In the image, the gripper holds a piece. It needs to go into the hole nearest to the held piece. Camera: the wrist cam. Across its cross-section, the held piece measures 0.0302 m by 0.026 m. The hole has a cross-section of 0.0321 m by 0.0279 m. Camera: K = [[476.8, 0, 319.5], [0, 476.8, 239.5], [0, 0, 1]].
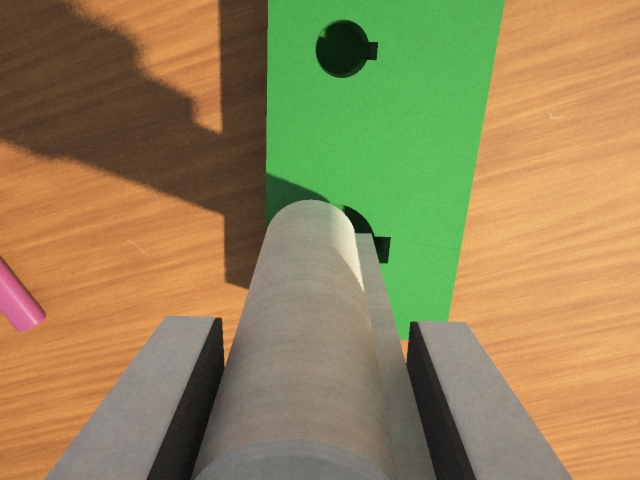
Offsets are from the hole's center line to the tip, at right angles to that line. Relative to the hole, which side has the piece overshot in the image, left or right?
Left
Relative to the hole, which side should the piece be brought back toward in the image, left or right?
Right
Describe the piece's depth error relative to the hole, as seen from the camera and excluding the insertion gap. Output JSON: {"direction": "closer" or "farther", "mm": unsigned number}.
{"direction": "closer", "mm": 4}
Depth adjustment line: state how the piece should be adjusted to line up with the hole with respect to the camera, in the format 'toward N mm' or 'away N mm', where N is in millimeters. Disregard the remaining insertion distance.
away 4 mm
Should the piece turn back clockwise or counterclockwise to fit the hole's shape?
clockwise
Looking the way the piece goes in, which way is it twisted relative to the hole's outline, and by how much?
Counterclockwise, 2°
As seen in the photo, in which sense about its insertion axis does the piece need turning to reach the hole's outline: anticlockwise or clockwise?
clockwise
